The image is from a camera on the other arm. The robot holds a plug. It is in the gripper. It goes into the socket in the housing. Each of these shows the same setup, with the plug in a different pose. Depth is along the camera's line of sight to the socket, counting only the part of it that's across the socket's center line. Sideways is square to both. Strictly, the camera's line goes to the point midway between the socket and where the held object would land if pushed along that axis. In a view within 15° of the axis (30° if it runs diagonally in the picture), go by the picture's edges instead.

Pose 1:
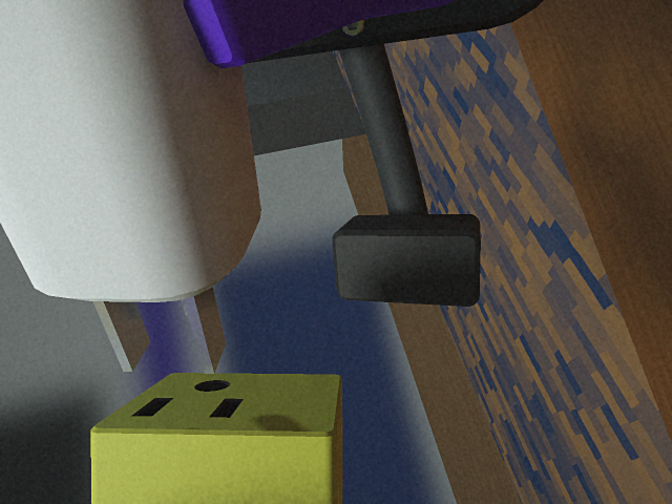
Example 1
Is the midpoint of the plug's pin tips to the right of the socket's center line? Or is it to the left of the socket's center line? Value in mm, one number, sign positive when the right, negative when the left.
-2

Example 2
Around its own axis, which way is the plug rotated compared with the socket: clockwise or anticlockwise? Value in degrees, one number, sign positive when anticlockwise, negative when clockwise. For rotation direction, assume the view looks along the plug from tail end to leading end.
-1
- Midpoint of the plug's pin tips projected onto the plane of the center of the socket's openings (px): (188, 407)

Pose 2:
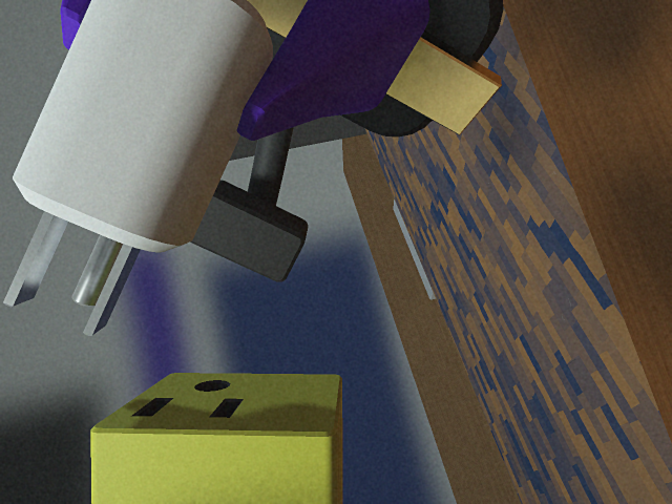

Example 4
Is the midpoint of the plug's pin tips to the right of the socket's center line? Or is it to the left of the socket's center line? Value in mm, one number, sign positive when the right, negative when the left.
-21

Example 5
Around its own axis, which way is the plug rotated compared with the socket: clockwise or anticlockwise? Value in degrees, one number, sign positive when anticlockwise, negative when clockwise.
13
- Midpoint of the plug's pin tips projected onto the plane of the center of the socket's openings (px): (71, 395)

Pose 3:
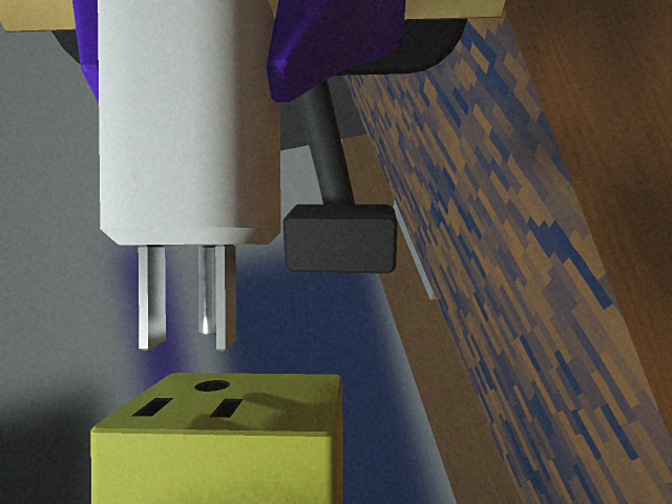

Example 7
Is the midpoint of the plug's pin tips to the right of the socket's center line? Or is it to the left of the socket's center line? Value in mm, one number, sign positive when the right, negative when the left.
0

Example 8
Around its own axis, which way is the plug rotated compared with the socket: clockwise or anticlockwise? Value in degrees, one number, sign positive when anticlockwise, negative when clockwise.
0
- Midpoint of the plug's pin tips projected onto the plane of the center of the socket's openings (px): (201, 396)

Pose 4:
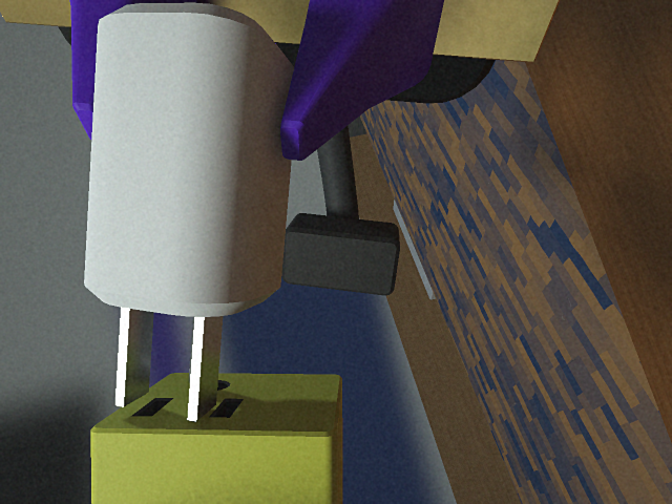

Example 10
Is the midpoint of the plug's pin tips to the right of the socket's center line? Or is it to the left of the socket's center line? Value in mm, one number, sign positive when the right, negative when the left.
-3

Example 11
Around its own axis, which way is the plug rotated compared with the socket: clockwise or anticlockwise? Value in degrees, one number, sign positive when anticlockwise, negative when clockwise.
-9
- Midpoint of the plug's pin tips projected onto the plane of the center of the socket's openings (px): (184, 401)

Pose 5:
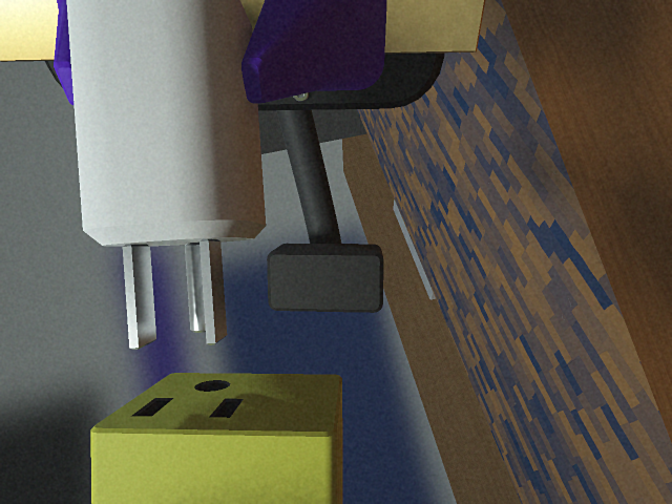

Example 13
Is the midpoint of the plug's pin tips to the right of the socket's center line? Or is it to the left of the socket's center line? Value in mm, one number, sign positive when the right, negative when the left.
-2

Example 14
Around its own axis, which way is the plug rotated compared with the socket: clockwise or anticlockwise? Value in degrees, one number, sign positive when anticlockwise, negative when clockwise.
1
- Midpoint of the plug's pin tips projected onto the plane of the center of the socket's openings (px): (192, 396)

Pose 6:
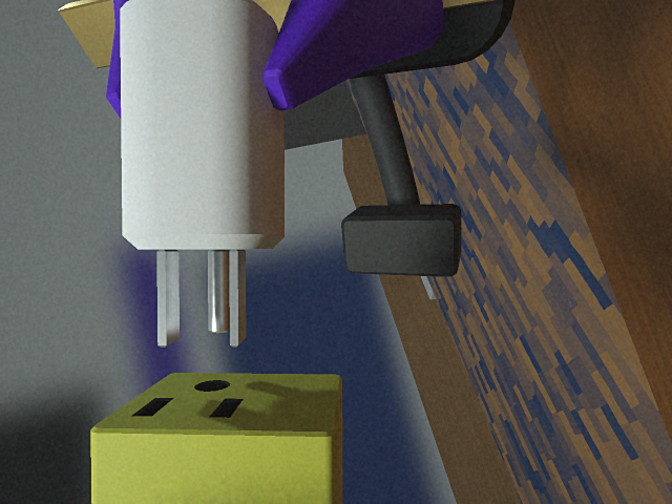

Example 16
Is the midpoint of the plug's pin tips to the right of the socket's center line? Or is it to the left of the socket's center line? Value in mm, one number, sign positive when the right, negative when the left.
2

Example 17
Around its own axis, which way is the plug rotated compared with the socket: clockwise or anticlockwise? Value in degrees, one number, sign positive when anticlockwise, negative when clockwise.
3
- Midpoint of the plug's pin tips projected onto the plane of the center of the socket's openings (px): (212, 385)

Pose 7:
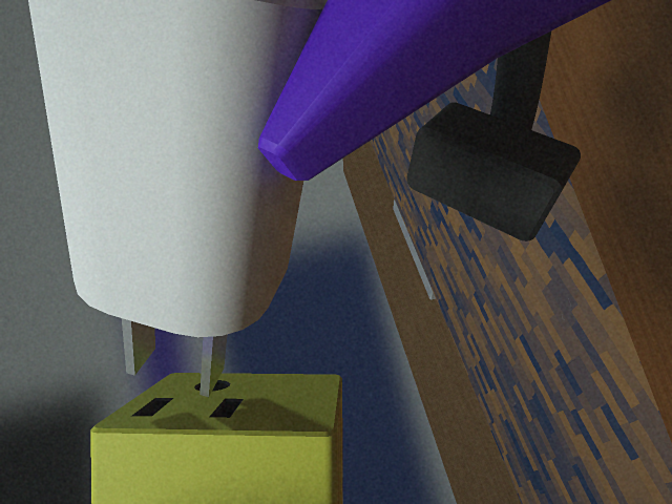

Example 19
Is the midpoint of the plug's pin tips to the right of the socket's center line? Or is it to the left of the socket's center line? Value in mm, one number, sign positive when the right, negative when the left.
-2

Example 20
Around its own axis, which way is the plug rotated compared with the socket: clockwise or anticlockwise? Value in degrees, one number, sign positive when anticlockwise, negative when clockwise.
-4
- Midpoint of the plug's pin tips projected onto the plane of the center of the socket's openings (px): (191, 396)

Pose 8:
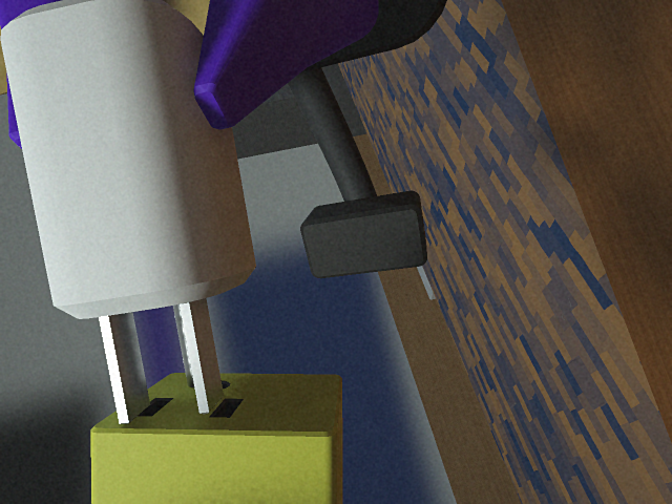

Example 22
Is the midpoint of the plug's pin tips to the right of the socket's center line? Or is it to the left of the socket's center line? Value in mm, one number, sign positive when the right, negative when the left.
-2

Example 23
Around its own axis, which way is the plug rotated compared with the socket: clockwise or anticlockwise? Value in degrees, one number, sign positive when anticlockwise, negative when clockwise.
-2
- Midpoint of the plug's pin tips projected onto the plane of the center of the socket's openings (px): (188, 407)
